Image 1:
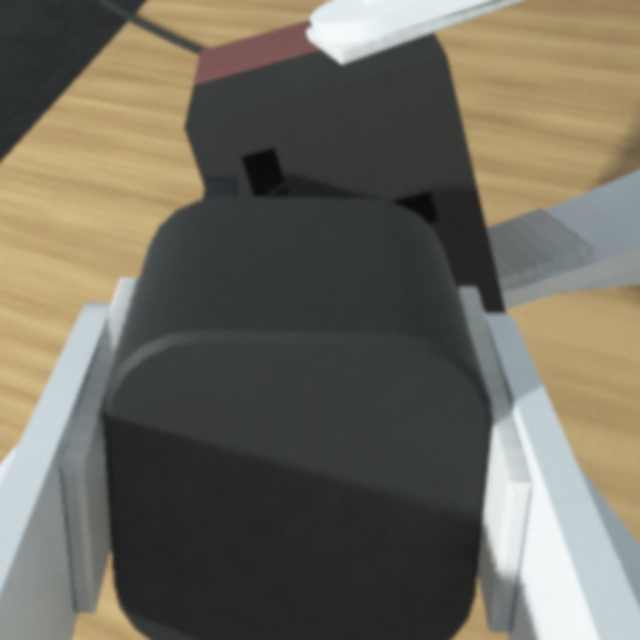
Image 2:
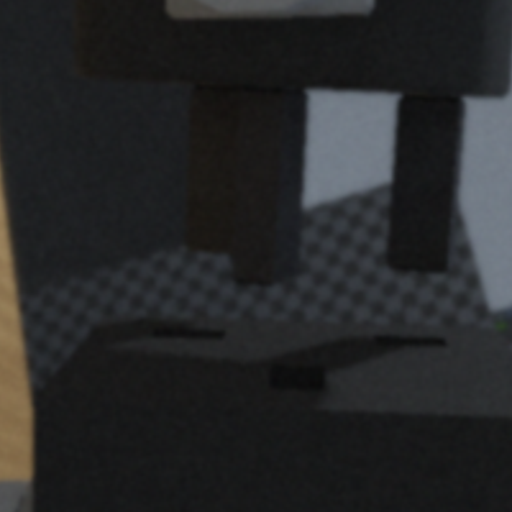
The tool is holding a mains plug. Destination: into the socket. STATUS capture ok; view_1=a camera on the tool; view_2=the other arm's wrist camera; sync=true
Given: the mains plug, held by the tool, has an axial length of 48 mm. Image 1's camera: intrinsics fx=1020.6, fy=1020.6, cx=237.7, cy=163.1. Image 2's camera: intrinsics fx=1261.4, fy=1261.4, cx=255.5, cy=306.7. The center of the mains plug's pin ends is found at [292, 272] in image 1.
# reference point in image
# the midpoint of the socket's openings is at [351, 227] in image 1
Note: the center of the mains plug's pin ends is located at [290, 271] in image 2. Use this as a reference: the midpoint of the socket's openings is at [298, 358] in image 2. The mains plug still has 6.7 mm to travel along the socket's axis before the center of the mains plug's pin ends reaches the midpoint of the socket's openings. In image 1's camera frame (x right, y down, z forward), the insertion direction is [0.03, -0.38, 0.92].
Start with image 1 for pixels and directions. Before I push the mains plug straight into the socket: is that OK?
No. Roll the mains plug 16 degrees counterclockwise, as seen from its tail end. Move the mains plug 9 mm right and 3 mm toward the camera. Then push it straight in.
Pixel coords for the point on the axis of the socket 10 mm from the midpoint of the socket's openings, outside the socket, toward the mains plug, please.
[357, 260]
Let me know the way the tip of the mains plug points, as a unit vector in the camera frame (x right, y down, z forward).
[0.05, -0.36, 0.93]
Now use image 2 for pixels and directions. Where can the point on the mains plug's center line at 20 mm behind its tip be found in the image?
[301, 64]
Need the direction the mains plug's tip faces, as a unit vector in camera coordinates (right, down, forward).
[-0.05, 0.98, 0.17]
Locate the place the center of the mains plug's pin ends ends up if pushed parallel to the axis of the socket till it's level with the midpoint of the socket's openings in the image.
[288, 338]
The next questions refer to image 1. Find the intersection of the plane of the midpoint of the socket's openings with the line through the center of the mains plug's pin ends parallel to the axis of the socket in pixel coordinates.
[291, 249]
